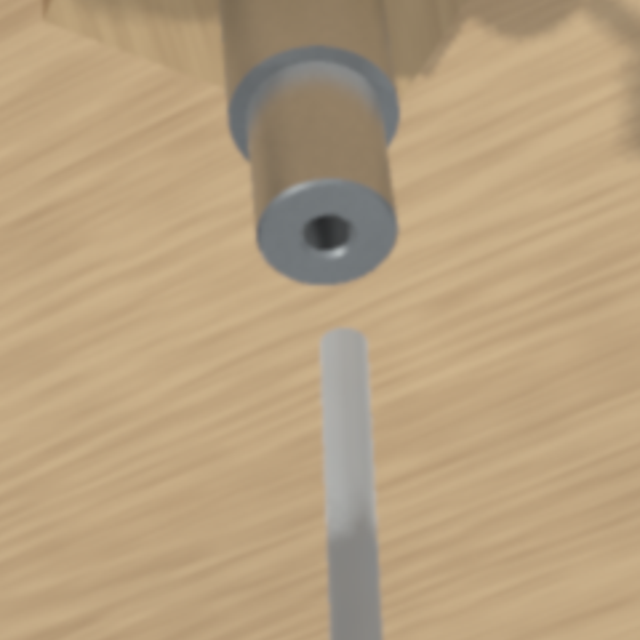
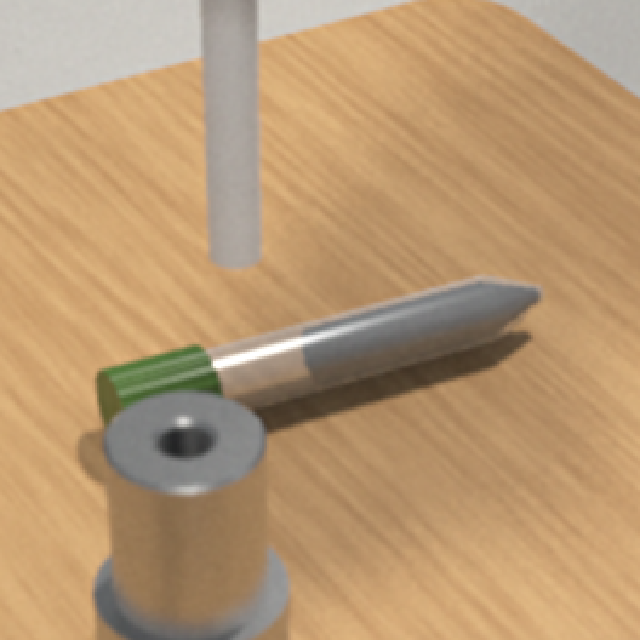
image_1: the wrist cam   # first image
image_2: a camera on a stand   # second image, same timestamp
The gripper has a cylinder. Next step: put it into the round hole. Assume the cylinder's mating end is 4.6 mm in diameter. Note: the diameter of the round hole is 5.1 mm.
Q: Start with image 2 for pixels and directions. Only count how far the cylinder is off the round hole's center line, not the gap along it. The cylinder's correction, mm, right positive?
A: -5.0 mm
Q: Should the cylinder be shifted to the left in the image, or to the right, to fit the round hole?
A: It should be shifted to the left.
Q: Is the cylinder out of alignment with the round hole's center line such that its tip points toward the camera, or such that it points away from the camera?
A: Toward
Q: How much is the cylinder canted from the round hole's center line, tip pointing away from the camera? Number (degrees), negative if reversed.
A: -3
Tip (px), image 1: x=343, y=344
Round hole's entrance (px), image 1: x=327, y=236
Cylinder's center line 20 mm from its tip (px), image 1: x=350, y=507
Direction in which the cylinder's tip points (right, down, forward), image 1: [-0.06, -0.84, 0.54]
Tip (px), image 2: x=235, y=255
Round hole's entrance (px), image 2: x=185, y=438
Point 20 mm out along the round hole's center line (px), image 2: x=176, y=256
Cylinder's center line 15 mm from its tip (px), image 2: x=231, y=97
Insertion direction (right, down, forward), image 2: [-0.08, 0.76, 0.64]
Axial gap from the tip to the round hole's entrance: 0.0200 m
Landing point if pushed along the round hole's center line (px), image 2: x=239, y=436
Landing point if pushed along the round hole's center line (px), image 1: x=327, y=200
